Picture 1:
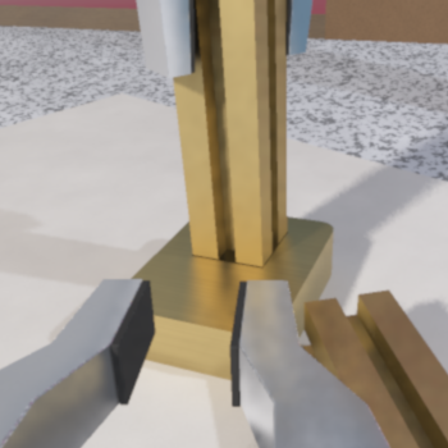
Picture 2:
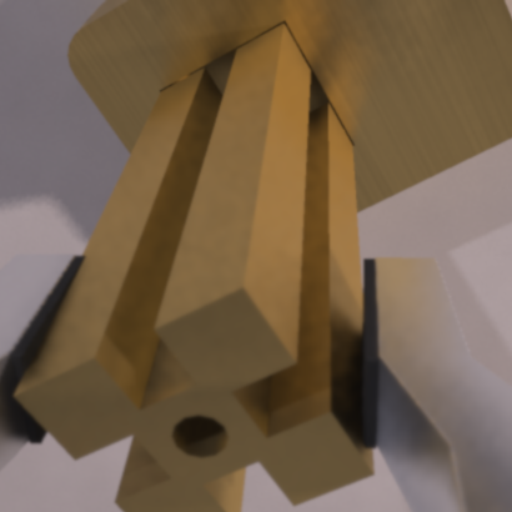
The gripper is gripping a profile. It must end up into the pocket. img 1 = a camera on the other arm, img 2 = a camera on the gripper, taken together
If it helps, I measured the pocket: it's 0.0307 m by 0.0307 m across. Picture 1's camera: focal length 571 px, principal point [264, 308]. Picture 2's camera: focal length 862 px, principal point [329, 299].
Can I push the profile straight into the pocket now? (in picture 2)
Yes. It's lined up and straight, so slide it straight in.
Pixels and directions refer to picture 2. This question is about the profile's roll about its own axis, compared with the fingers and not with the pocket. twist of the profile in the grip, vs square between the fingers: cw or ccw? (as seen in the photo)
ccw
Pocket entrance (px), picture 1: [241, 243]
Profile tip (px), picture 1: [241, 242]
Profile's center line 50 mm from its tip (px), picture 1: [234, 122]
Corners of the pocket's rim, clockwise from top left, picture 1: [222, 222], [288, 232], [262, 268], [191, 255]
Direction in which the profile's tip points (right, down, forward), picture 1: [0.03, 0.81, 0.59]
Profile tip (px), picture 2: [258, 119]
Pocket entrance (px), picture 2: [258, 118]
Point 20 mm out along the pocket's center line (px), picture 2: [252, 155]
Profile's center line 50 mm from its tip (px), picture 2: [238, 228]
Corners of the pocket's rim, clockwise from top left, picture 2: [159, 90], [285, 20], [355, 145], [235, 205]
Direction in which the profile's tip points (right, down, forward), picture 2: [0.00, -0.54, 0.84]
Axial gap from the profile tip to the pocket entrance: 0.2 mm
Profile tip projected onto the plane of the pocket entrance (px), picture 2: [258, 118]
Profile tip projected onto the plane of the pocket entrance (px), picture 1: [241, 243]
